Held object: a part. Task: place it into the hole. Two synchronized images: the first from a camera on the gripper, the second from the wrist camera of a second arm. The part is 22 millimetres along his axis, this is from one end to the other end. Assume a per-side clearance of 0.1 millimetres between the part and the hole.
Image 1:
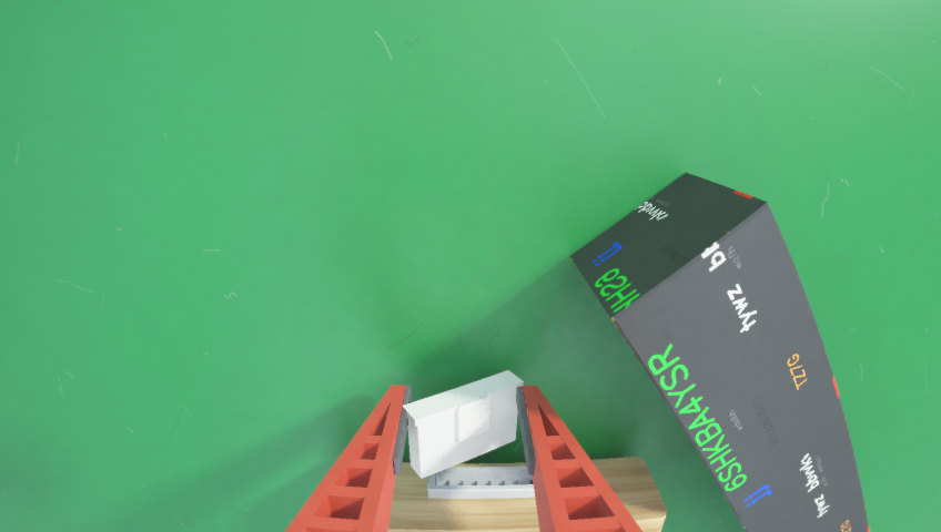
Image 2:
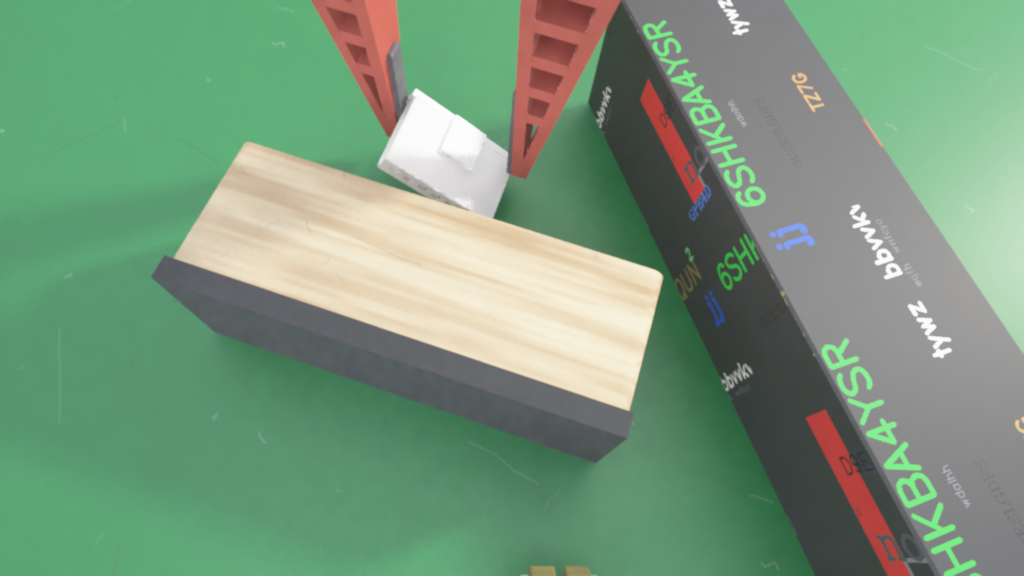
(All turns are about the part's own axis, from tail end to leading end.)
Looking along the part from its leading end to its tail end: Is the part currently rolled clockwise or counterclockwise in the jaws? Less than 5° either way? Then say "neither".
Clockwise
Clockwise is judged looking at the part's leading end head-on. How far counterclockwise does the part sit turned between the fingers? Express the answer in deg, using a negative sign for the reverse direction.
-32
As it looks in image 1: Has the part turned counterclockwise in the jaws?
Yes
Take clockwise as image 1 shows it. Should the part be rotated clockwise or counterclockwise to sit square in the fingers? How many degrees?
Clockwise, 32°
